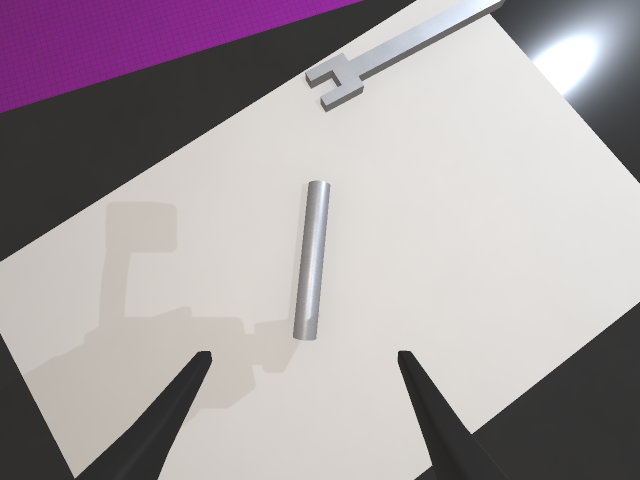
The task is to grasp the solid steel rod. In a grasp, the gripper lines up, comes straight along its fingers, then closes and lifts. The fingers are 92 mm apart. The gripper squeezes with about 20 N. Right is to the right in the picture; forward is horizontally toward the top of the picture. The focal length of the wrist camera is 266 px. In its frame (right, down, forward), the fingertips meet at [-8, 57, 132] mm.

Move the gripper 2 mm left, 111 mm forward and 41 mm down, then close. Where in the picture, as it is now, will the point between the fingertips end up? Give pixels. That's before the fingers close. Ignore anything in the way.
[306, 172]

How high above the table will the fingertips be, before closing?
47 mm

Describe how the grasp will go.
The fingers miss it, and close on air.
